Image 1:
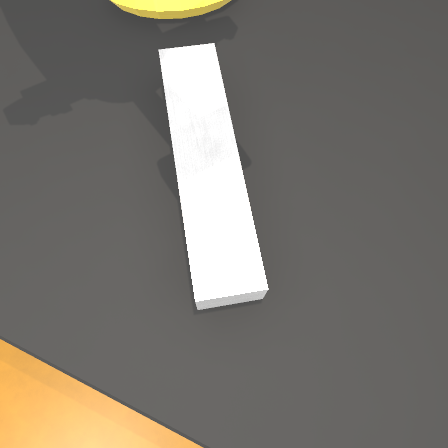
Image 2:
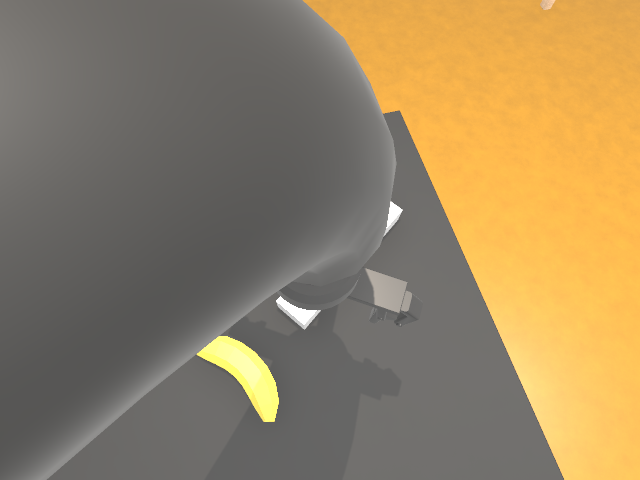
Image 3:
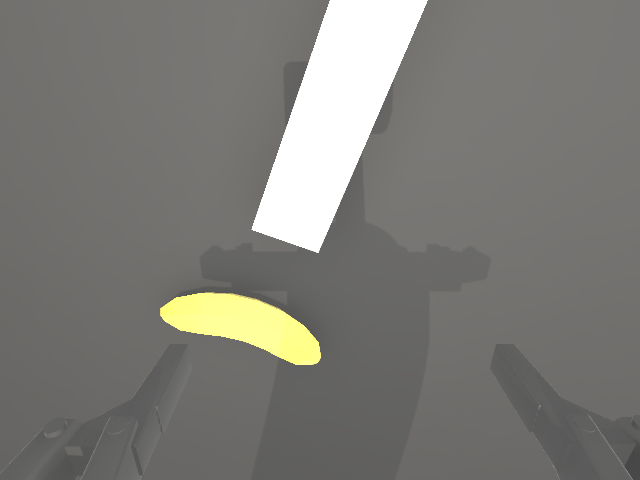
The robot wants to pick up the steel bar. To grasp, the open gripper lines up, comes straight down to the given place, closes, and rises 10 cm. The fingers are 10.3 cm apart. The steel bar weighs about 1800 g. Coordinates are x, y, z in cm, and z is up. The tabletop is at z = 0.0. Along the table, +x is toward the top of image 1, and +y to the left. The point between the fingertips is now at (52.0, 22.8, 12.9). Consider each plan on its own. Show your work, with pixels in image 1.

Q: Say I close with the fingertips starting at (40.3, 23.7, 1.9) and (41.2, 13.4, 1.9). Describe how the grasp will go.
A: Open fingertips: (130, 212) and (289, 201)
Their height above the table: 1.9 cm
Way in: clear.
The fingers overlap it by 1.0 cm from their tips.
Width at the pads: 4.2 cm
Once gripped, the pads press on it head-on.
Weight: about 1800 g
Center of mass: (206, 164), 3.5 cm horizontally from the middle of where it's gripped
That's more twist than the pads can resist.
Answer: It swings in the fingers, since they grip too far from its center of mass.

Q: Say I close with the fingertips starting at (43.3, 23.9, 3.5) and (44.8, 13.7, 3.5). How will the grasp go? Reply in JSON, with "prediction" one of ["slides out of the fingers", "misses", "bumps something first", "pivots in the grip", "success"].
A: Open fingertips: (126, 158) and (286, 141)
Their height above the table: 3.5 cm
Way in: clear.
Between the pads: nothing. They close 0.6 cm short of it.
Answer: {"prediction": "misses"}
